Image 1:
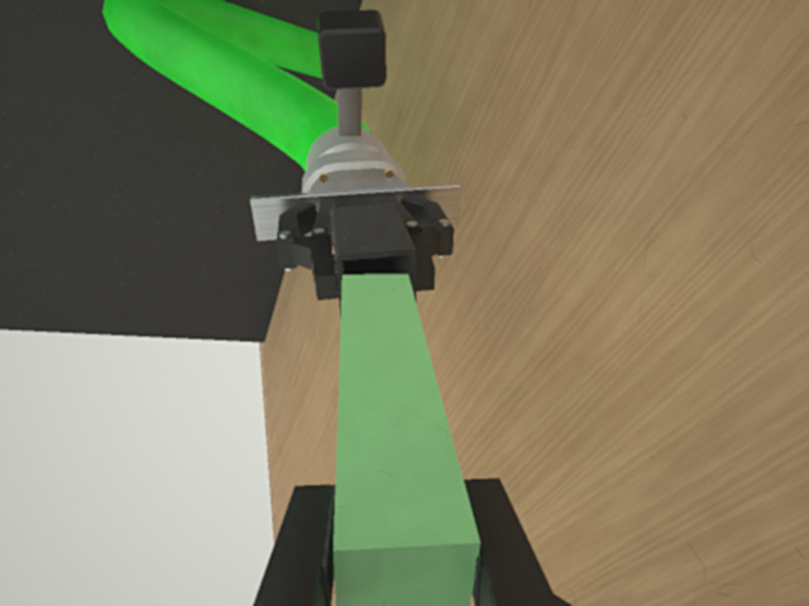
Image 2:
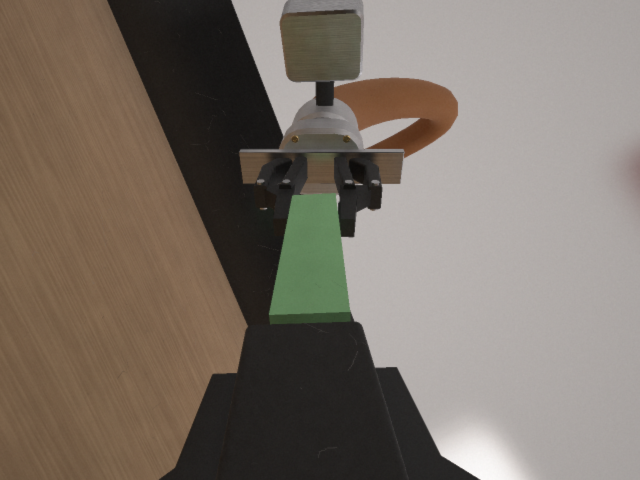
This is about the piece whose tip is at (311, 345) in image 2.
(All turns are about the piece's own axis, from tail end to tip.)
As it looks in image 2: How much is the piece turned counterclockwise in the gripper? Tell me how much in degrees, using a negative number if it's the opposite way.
2.7
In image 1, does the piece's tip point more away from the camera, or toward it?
Away
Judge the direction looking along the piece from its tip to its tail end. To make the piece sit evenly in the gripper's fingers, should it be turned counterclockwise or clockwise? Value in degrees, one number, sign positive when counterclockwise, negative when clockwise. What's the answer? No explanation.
-2.7
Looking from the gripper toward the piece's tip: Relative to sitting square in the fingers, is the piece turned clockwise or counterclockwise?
Clockwise
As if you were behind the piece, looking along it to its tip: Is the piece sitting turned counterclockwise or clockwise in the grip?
Clockwise
